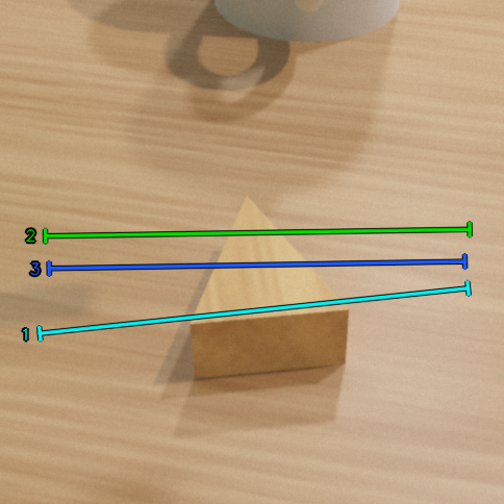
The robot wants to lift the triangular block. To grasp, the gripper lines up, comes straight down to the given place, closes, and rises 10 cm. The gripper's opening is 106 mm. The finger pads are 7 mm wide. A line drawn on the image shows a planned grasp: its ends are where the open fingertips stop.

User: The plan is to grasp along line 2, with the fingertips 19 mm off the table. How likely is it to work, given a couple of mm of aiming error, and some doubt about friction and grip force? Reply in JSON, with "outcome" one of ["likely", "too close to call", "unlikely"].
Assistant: {"outcome": "unlikely"}
